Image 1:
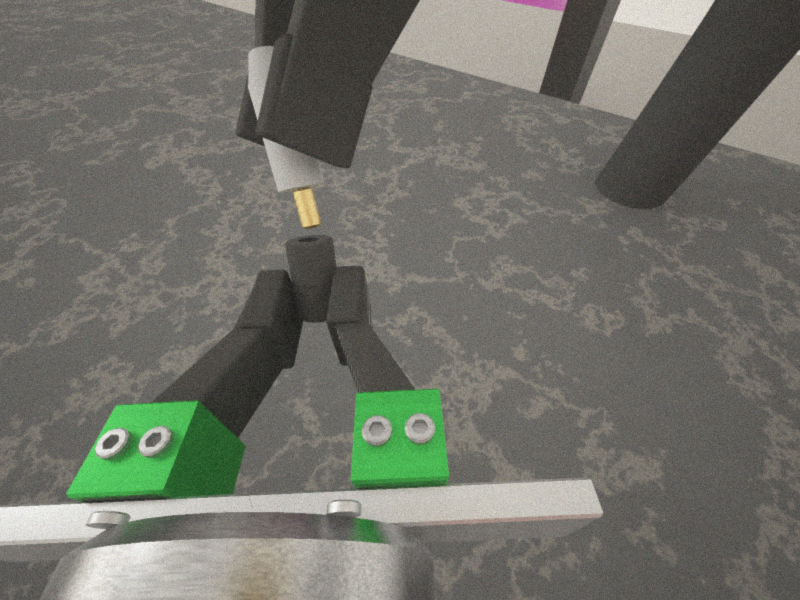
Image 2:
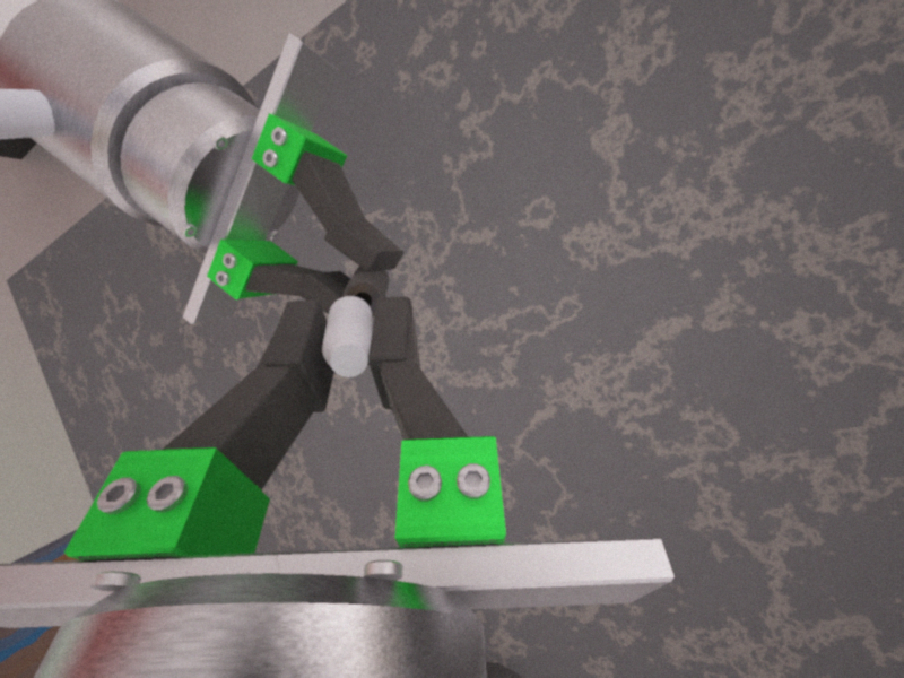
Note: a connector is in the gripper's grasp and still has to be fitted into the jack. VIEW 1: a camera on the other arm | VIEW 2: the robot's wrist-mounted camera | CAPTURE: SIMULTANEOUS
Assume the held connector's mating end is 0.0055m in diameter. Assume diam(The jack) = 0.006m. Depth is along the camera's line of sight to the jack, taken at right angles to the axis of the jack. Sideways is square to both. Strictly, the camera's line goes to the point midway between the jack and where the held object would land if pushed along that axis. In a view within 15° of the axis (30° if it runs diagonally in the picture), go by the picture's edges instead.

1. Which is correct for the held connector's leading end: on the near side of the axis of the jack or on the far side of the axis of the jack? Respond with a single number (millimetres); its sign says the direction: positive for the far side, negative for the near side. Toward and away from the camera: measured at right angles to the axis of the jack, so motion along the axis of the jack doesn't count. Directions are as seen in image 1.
-3.2
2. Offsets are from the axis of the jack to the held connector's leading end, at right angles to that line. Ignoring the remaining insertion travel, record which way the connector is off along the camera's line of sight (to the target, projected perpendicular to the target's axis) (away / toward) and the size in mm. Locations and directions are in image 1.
Toward, 3.2 mm
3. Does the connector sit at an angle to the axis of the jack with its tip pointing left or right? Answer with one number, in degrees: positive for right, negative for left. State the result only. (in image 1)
7
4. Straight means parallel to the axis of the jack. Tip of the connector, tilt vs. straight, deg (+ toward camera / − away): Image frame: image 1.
8°
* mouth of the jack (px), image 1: (309, 239)
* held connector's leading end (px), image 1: (312, 227)
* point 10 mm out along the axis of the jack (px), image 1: (303, 204)
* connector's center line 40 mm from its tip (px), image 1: (269, 68)
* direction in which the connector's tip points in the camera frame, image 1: [0.20, 0.94, 0.27]
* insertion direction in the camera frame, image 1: [0.05, 0.93, 0.37]
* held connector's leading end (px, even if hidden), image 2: (351, 306)
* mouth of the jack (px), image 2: (363, 300)
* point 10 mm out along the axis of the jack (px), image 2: (358, 311)
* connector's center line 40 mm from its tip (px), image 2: (349, 354)
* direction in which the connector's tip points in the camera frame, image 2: [-0.24, -0.33, 0.91]
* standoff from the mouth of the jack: 3.9 mm
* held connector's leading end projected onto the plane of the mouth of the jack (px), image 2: (352, 301)
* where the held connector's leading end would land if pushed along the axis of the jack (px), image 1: (314, 241)
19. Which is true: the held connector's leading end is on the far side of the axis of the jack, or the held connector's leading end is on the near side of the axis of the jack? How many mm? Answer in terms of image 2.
far side, 2.0 mm
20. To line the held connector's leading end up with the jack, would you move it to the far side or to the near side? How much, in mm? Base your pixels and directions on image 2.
near side, 2.0 mm
